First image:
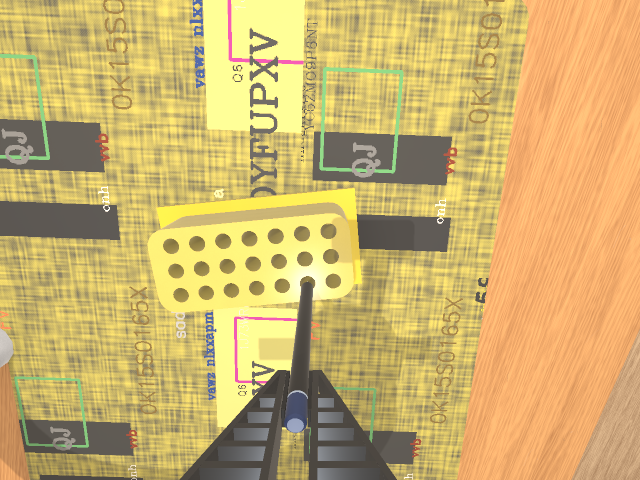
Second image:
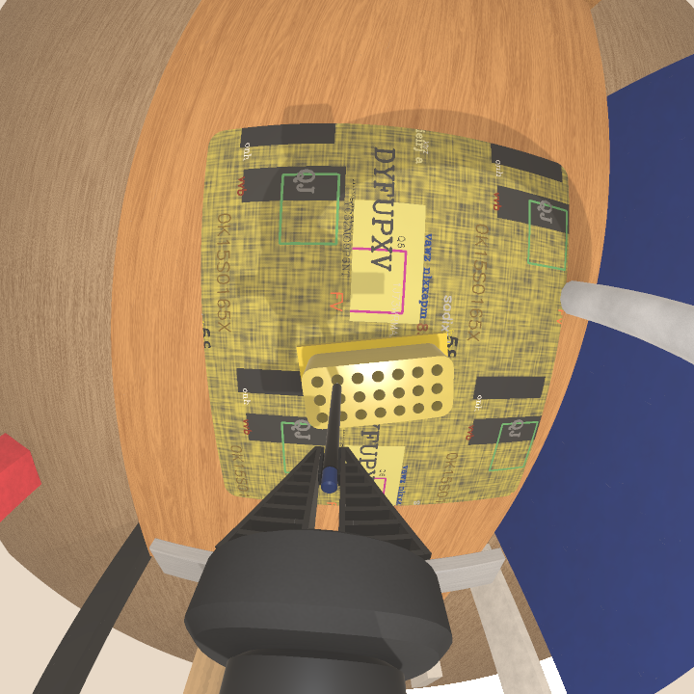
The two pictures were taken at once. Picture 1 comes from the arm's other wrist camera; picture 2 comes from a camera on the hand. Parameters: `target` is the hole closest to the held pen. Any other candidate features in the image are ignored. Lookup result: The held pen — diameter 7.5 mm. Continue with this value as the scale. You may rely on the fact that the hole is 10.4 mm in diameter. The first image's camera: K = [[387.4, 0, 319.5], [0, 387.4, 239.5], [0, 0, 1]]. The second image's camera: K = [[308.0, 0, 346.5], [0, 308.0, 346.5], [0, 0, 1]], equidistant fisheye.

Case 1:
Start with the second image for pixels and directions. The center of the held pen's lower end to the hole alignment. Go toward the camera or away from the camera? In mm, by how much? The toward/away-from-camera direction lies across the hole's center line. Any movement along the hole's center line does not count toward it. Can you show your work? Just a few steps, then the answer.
The second image: leading end at (337, 383), hole at (337, 380)
The first image: leading end at (307, 281), hole at (307, 283)
Let g be the gap along the axis, d the offset away from the second image's camera, and s the offset to the right in the second image
s ≈ 0.1 mm
In the second image it looks 2.5 mm out along the axis: 0.36 g + 0.93 d = 2.5
In the first image it looks -1.0 mm out along the axis: 0.36 g - 0.93 d = -1.0
Solving: g = 2.1 mm, d = 1.9 mm
So: Toward, 1.9 mm
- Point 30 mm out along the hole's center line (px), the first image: (306, 302)
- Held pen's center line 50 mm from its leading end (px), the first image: (304, 315)
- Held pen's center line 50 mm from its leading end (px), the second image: (335, 410)
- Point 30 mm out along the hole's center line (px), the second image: (336, 394)
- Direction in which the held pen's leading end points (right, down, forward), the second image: [0.00, -0.25, 0.97]
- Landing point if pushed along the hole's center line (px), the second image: (337, 382)
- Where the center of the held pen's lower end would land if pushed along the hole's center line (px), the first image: (307, 280)
